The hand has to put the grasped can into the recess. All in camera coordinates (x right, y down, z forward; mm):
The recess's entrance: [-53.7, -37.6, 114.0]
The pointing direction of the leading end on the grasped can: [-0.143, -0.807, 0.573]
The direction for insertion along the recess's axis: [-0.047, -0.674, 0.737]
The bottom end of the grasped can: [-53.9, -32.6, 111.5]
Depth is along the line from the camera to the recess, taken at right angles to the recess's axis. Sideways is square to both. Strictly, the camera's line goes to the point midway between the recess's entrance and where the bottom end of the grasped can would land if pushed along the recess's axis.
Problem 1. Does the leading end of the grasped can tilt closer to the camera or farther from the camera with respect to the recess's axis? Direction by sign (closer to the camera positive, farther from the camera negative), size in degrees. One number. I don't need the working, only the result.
+5
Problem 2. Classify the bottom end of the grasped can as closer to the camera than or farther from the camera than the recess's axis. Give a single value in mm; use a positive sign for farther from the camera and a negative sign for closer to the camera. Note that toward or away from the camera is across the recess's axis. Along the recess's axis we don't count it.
+1.7
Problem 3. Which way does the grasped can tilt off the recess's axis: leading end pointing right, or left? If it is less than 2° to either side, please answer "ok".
Left
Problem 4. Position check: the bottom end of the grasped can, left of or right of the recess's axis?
Right
